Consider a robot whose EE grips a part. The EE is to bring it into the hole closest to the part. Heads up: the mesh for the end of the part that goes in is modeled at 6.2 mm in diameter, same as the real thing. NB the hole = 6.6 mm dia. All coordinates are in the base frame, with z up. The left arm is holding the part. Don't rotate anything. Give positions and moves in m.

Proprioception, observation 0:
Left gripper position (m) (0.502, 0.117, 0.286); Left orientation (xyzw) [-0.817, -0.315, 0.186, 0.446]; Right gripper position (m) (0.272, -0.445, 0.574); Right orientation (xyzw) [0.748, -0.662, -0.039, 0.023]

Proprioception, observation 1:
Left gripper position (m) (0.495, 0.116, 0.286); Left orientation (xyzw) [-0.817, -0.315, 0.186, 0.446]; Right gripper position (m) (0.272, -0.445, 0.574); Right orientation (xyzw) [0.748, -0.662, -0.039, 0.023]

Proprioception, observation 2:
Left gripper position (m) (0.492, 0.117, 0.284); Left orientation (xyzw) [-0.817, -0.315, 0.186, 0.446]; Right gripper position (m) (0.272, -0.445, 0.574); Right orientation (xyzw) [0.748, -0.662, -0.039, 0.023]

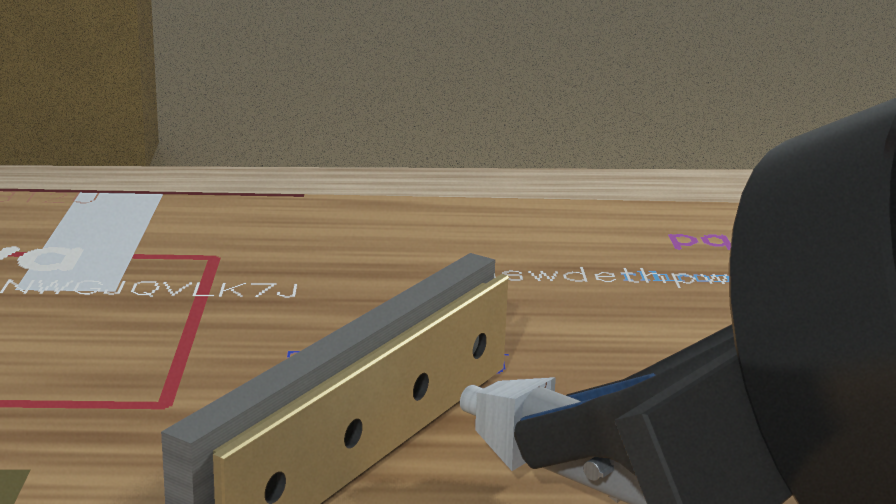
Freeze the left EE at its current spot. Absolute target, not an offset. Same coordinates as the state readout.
(0.492, 0.117, 0.284)
